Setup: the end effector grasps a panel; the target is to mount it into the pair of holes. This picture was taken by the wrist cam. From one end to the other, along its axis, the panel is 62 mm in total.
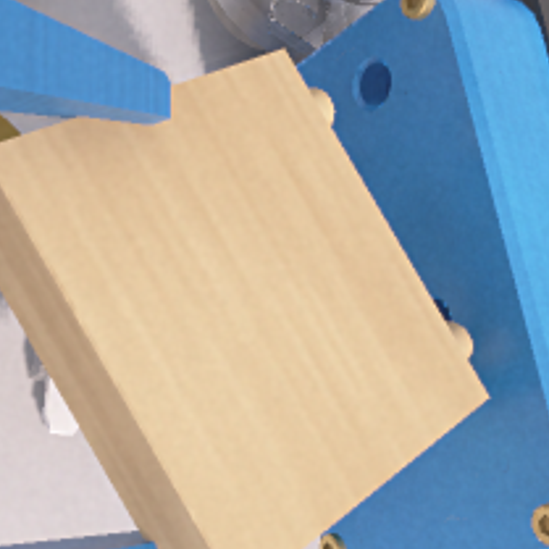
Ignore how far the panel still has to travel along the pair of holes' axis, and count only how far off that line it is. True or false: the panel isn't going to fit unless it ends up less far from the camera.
False

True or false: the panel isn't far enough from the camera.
True

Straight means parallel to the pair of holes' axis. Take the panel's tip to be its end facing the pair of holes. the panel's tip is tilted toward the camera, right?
no

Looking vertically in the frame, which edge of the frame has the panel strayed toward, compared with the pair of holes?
The bottom edge

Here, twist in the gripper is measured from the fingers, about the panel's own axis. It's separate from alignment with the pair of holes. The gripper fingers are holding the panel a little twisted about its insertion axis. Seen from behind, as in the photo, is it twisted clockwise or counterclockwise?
Counterclockwise

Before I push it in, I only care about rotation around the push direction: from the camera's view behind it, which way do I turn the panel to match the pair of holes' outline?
Clockwise

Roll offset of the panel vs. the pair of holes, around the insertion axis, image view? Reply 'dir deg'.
ccw 4

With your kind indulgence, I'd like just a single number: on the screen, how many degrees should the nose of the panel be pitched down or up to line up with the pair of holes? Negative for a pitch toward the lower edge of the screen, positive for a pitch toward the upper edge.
-19°

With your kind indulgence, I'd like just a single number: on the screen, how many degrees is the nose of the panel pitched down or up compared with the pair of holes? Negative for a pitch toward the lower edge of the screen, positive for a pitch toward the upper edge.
+19°

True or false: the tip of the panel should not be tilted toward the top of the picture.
True
